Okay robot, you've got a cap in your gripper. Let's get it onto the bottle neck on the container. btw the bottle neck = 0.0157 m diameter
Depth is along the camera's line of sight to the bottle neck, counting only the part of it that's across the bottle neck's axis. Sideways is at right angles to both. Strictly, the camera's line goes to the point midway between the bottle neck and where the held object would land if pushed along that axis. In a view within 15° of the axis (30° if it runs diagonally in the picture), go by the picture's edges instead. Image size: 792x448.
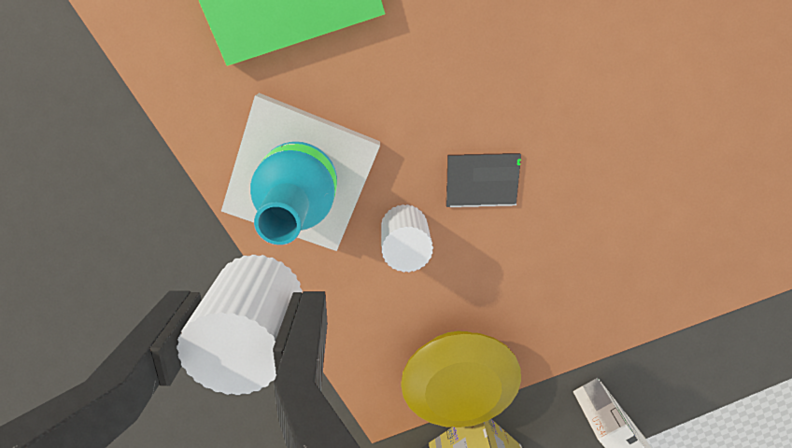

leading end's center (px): [259, 291]
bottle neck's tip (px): [277, 224]
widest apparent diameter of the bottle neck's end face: 48 px
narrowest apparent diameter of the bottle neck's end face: 42 px
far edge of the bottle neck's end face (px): [269, 243]
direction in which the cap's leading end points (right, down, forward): [0.00, -0.41, 0.91]
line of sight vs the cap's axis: 36°
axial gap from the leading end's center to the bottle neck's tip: 42 mm
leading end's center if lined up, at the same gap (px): [245, 291]
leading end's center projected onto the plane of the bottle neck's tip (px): [288, 224]
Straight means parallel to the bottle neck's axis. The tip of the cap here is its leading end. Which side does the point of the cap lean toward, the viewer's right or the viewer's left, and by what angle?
The viewer's right, 2°
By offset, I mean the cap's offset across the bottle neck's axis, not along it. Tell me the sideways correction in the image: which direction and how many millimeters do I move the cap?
Left, 3 mm
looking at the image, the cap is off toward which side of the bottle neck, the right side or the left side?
the right side
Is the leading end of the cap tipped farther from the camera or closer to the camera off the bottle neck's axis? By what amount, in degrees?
1° closer
